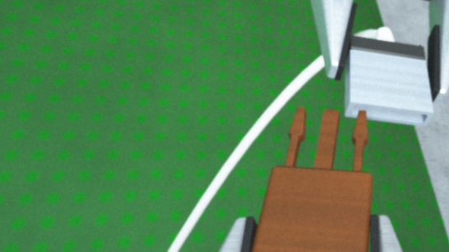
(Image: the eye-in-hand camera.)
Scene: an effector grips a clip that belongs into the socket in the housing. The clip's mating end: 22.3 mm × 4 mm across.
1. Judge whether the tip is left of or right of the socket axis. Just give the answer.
Left
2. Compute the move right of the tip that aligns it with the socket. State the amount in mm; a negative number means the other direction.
16.9
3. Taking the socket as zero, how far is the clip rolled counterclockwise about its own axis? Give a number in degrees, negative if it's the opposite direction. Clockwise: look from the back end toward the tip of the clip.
15.0
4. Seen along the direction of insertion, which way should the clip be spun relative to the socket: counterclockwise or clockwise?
It should be spun clockwise.
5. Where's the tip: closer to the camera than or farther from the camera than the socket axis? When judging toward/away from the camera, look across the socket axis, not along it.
Closer
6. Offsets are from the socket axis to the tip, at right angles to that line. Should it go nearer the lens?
No
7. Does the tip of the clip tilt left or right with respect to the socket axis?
Right
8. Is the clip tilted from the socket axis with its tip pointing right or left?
Right
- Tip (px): (332, 112)
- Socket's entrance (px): (389, 114)
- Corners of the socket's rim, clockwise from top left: (353, 105), (428, 115), (423, 123), (350, 114)
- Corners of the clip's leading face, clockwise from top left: (297, 106), (366, 110), (366, 118), (299, 114)
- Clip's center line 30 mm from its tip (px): (316, 213)
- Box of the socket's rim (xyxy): [350, 105, 428, 123]
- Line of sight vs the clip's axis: 54.5°
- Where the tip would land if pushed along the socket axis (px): (332, 108)
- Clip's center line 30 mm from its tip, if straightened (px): (328, 216)
